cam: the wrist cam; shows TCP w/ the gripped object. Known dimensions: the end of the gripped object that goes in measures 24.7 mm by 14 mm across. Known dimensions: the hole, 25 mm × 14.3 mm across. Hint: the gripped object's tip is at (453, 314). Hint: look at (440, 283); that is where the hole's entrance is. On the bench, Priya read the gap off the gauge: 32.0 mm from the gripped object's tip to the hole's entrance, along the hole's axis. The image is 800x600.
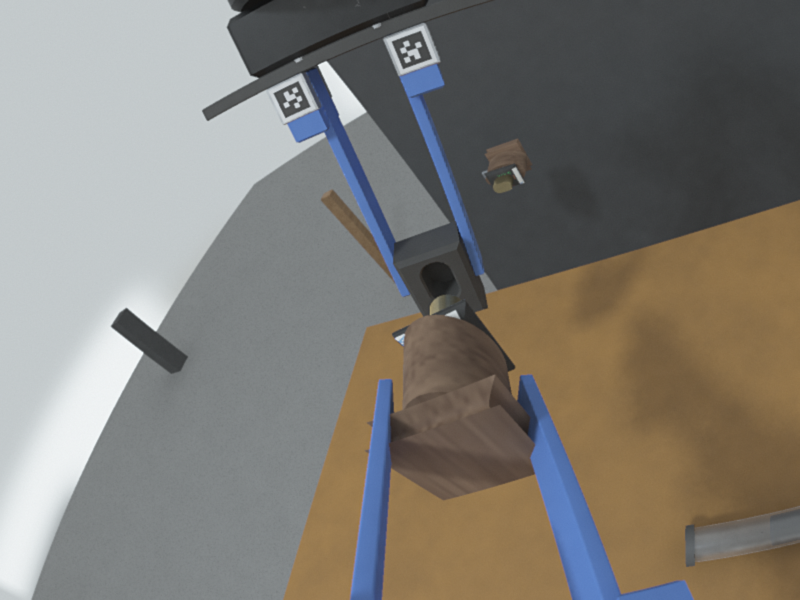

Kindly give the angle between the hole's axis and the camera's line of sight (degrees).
40°

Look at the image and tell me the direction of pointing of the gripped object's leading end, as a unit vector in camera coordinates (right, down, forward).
[0.02, -0.66, 0.75]

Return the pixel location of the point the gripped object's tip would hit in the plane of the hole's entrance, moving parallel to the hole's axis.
(448, 266)

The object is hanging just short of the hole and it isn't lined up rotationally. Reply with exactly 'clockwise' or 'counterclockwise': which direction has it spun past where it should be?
counterclockwise

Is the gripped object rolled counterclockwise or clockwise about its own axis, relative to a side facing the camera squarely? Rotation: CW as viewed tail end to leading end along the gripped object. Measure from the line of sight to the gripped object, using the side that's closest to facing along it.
counterclockwise

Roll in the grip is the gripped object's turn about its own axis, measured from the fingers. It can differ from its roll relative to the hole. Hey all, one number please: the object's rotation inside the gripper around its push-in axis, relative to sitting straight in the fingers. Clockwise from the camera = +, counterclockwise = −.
-32°

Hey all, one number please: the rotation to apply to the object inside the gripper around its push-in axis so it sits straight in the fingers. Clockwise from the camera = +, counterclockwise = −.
32°

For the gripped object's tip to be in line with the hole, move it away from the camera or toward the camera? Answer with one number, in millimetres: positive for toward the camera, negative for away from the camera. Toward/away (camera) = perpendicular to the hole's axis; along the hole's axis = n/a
-10
